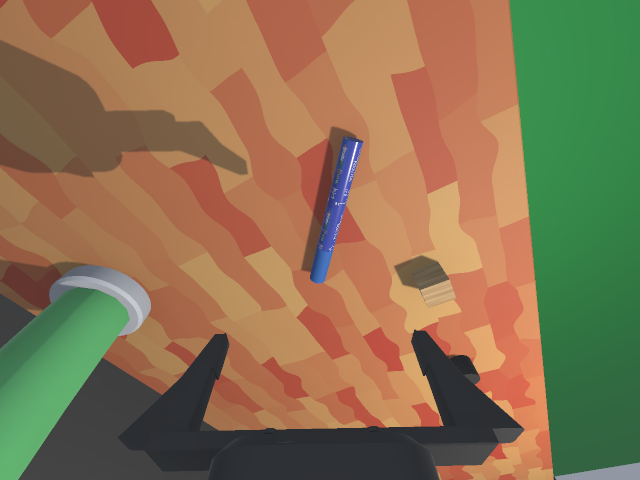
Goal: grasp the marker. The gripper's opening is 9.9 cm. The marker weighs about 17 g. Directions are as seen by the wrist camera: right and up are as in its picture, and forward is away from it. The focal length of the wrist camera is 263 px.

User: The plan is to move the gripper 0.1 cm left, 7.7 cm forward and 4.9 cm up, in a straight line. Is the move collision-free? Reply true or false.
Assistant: true

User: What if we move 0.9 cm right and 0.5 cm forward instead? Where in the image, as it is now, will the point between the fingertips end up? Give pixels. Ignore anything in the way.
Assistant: (336, 334)

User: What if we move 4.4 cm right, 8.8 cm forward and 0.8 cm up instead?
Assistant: (370, 290)

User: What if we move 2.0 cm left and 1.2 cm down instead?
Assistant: (282, 358)

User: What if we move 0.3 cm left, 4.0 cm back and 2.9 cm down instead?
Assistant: (311, 449)

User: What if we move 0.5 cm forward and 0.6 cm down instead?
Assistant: (320, 344)

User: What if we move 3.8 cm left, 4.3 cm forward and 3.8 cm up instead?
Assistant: (265, 260)

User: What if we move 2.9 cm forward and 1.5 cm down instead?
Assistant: (320, 343)

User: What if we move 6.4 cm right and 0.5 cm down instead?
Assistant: (438, 346)
